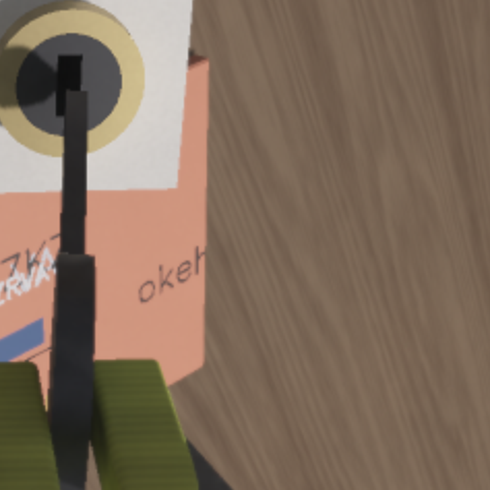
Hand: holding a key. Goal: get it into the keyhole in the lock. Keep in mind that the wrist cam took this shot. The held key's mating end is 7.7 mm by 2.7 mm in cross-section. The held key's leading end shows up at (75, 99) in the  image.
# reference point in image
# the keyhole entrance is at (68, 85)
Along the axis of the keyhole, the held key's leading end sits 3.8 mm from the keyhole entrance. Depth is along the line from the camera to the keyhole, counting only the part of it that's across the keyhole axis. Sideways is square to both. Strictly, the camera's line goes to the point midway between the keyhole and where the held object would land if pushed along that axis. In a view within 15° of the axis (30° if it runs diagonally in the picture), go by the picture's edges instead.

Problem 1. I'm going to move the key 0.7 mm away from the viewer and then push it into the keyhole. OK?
No. That move goes the wrong way. Swing the key's rear end 15 degrees to the right and 17 degrees toward the viewer, pivoting on its leading end. Shift the key 0.7 mm toward the viewer. Then guide it straight in.
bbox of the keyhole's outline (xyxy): [55, 54, 82, 116]
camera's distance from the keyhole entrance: 16.9 cm
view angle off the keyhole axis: 20 degrees
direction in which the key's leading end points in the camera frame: [0.10, -0.75, 0.65]
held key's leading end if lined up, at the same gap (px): (72, 95)
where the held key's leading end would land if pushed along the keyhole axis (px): (71, 90)
